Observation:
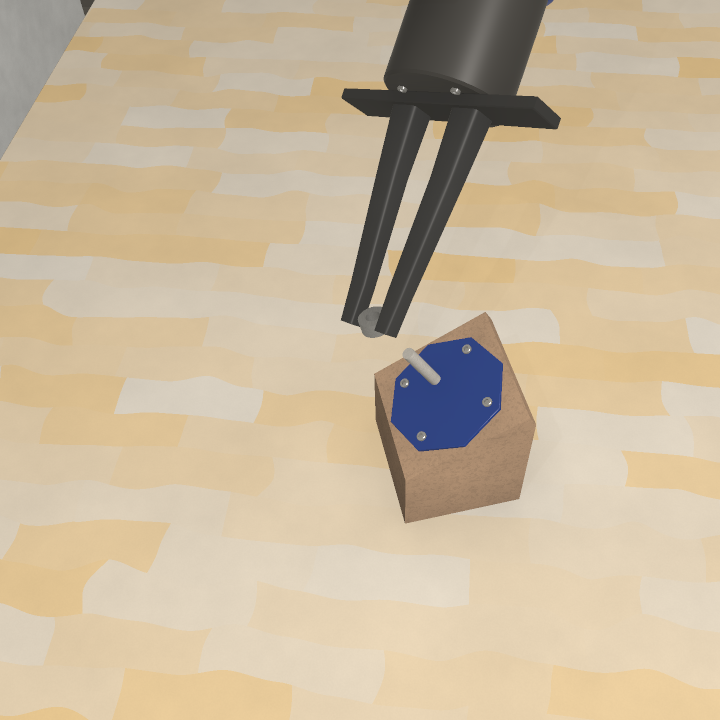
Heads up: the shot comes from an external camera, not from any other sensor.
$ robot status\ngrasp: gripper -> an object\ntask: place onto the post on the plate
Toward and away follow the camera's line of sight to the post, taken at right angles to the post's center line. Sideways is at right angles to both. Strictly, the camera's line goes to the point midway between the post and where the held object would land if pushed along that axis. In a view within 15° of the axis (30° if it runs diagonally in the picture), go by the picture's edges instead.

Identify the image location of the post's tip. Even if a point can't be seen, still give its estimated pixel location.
(407, 353)

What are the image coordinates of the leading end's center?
(376, 328)

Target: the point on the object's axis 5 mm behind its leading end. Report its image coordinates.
(374, 320)

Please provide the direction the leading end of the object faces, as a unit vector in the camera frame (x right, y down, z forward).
[0.28, 0.73, 0.63]

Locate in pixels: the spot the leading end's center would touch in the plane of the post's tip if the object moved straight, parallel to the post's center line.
(399, 350)

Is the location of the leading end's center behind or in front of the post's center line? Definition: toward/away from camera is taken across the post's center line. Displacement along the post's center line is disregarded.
Behind

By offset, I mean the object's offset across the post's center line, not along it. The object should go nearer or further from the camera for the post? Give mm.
Nearer, 5.5 mm.

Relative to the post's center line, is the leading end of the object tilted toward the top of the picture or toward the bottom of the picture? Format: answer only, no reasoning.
Down

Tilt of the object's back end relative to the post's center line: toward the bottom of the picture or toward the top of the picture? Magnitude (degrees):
21° up

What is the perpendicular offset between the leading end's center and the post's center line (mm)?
5.7
